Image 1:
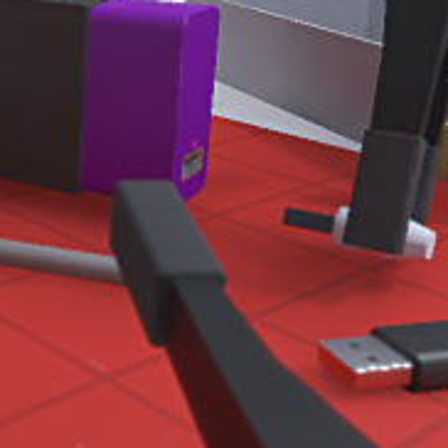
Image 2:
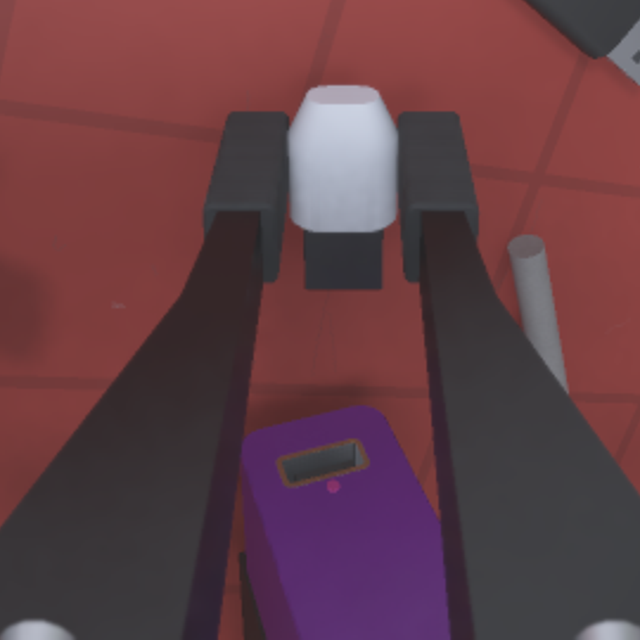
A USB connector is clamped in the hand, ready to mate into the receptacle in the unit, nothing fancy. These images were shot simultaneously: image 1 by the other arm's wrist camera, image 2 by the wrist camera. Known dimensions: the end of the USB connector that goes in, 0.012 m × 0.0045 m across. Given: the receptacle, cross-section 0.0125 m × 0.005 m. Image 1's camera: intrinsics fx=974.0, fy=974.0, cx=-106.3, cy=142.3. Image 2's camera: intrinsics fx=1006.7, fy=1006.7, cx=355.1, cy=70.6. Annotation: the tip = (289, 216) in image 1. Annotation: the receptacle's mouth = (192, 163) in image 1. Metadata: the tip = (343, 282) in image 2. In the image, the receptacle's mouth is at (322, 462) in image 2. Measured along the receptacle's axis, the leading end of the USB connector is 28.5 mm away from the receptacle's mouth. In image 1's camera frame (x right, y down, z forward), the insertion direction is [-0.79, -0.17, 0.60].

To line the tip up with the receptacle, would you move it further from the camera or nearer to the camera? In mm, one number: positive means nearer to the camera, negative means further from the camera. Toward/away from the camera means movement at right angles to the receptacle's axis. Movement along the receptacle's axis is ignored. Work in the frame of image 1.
-3.3
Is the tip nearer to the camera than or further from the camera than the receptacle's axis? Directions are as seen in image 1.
Nearer
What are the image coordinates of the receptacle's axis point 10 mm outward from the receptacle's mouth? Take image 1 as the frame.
(228, 170)
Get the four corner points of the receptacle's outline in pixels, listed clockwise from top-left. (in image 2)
(280, 460), (354, 442), (365, 464), (289, 484)
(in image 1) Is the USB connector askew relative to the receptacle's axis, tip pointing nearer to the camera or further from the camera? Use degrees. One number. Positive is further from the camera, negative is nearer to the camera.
0
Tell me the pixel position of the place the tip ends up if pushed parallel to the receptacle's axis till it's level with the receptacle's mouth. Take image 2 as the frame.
(344, 423)
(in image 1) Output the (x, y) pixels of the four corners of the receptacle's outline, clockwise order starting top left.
(183, 160), (201, 149), (200, 166), (182, 178)
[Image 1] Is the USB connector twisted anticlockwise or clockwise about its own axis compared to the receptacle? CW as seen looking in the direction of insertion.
Clockwise
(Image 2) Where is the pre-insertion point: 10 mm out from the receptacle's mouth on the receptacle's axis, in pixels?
(322, 413)
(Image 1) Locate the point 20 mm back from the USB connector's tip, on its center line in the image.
(374, 234)
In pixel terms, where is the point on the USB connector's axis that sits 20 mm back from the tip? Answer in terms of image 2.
(343, 169)
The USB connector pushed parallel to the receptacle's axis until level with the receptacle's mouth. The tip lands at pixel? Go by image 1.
(181, 193)
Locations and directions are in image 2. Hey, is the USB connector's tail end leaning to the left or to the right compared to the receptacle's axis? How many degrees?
0 degrees
